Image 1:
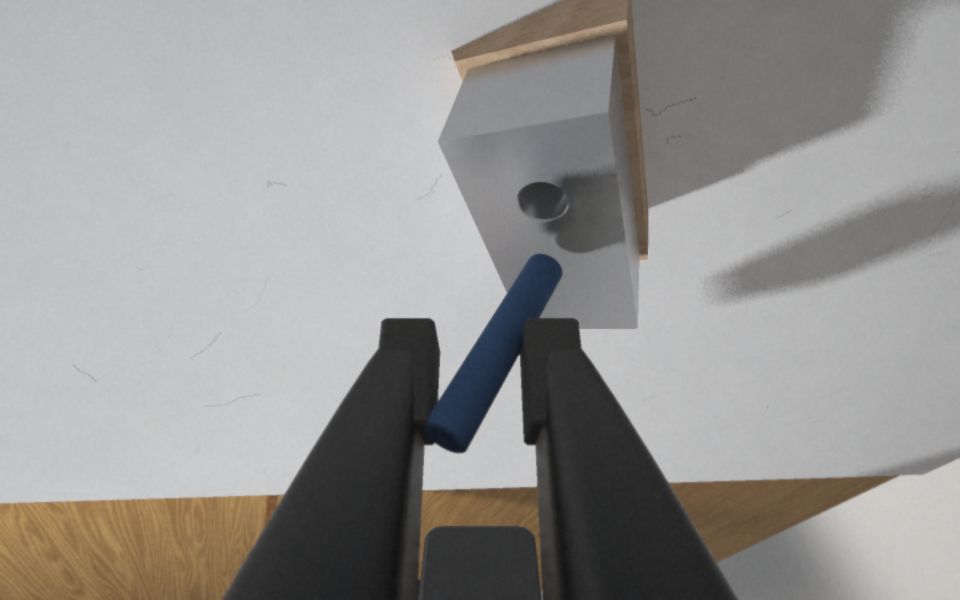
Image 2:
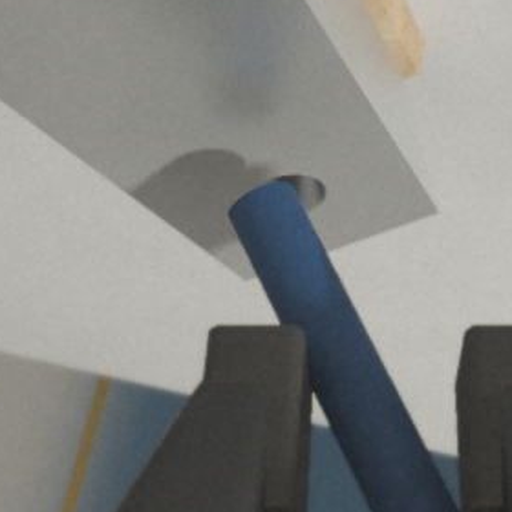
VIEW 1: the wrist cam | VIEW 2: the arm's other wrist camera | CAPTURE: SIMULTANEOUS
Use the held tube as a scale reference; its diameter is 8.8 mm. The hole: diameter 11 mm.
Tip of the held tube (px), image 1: (544, 268)
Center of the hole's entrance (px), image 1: (542, 202)
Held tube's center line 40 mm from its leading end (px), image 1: (464, 404)
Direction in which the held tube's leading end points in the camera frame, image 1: [0.45, -0.66, 0.60]
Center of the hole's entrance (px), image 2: (286, 198)
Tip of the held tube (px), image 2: (261, 202)
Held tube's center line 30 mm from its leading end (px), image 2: (369, 419)
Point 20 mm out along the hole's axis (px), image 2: (310, 326)
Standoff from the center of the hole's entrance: 8.0 mm
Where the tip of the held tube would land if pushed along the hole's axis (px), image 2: (252, 149)
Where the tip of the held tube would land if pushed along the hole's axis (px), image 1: (548, 243)
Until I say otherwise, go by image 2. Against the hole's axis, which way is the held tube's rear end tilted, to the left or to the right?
Right
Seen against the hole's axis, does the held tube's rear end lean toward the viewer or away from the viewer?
Away
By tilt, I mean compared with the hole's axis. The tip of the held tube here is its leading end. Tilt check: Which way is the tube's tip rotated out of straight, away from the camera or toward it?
The tip is rotated 6° toward the camera.
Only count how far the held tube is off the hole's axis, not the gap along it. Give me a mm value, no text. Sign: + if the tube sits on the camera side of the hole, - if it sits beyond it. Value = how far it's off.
12.9
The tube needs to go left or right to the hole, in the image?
Right
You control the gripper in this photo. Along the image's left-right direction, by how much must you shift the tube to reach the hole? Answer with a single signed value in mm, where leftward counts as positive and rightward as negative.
-3.3 mm
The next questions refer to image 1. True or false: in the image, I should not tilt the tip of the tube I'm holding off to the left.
False
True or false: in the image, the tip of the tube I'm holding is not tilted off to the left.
True
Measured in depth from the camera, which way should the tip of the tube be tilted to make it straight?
Toward the camera
